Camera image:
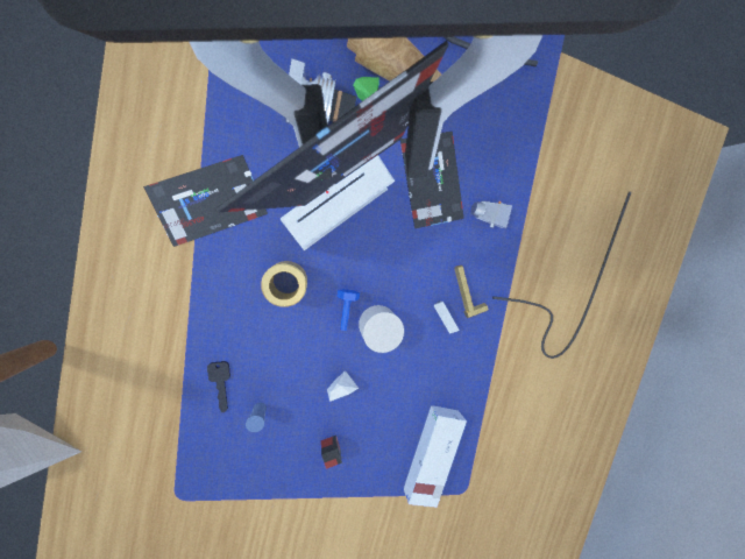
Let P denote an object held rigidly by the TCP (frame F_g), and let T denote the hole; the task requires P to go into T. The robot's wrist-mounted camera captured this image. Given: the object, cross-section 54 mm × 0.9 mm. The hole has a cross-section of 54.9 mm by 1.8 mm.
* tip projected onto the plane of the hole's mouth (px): (341, 190)
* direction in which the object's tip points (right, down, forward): [-0.01, -0.25, 0.97]
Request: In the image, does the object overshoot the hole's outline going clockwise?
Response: Yes.
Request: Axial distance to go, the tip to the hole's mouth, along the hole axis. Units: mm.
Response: Can't tell exactly from nearly end-on: probably 40 to 62 mm. A look from the side would settle it.
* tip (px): (351, 172)
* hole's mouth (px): (331, 197)
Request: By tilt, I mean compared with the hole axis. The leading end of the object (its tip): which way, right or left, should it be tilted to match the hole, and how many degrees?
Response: Left, 10°
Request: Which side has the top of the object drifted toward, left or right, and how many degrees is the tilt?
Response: Left, 10°
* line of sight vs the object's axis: 6°
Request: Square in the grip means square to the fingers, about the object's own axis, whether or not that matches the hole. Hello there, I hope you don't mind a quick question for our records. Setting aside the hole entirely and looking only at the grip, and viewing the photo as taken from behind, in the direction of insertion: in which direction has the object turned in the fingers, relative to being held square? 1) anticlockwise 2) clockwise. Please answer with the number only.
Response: 1
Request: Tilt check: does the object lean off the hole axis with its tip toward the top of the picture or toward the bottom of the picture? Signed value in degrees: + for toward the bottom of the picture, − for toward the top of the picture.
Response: -6
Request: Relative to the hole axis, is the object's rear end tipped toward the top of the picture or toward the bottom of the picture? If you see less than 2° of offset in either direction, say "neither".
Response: down
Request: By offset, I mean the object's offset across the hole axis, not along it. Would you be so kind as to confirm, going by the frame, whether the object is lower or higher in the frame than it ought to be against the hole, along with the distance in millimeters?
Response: Higher, 4.7 mm
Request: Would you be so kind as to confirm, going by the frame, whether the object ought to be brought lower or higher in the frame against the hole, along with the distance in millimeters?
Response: Lower, 4.7 mm
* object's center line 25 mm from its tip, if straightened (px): (359, 159)
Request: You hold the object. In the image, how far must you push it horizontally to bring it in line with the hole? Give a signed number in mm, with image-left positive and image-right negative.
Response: +6.5 mm
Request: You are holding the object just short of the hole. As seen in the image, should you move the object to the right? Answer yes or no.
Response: No
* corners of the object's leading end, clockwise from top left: (306, 202), (397, 139), (398, 141), (307, 204)
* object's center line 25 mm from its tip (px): (347, 166)
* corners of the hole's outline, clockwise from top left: (297, 220), (363, 172), (364, 175), (298, 222)
